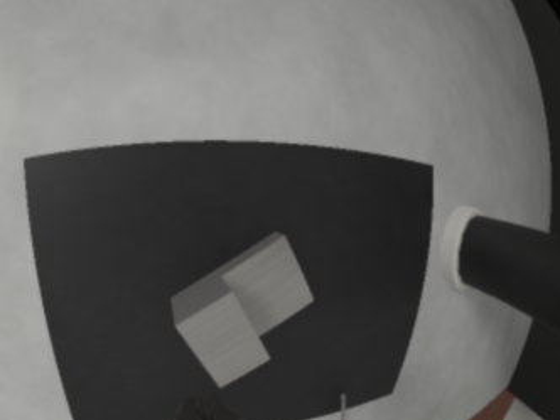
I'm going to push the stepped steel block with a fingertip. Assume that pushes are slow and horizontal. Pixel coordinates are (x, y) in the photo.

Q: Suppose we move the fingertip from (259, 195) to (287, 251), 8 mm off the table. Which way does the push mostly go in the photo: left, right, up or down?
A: down

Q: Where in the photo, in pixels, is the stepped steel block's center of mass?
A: (235, 313)

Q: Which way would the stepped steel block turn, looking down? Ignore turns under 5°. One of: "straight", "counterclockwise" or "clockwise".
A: clockwise
